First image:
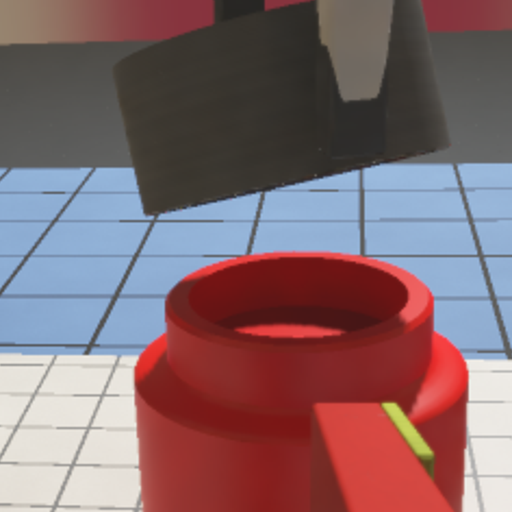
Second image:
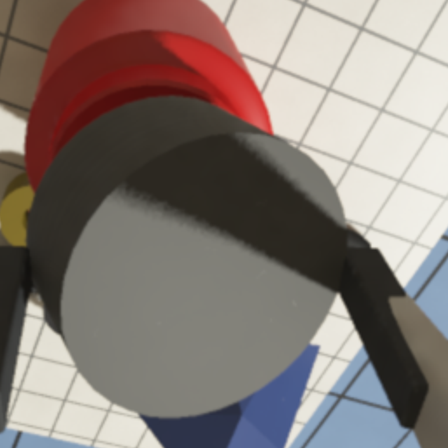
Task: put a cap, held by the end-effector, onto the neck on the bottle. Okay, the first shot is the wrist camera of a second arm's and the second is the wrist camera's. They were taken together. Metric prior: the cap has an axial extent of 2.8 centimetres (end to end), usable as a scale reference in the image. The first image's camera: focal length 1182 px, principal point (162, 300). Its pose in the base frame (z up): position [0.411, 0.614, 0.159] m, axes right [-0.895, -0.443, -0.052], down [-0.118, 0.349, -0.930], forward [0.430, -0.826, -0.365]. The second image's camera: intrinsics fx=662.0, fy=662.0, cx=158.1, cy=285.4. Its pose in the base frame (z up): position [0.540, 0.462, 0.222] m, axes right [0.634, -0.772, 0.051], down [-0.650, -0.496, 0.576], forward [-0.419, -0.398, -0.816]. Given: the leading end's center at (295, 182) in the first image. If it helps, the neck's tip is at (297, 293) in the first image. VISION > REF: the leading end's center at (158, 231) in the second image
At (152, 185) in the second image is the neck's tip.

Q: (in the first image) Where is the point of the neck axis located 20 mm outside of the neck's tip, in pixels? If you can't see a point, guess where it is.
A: (296, 194)
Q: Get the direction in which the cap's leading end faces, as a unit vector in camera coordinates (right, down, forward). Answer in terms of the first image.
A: [0.22, 0.97, 0.06]
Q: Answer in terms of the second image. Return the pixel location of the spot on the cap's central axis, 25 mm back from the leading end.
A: (207, 281)
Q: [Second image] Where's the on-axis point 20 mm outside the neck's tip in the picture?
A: (156, 226)
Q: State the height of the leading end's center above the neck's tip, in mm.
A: 22.3 mm
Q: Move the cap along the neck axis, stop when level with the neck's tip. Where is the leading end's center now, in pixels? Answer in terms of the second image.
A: (153, 185)
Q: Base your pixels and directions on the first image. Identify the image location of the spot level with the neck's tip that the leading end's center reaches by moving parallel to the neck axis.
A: (296, 293)
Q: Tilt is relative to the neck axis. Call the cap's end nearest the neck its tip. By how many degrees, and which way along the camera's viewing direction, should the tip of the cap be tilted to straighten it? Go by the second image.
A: 4.3° toward the camera
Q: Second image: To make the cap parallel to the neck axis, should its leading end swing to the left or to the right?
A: Right
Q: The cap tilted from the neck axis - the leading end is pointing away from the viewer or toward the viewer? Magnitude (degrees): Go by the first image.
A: Toward, 16.7 degrees
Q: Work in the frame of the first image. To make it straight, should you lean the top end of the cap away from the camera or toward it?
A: toward
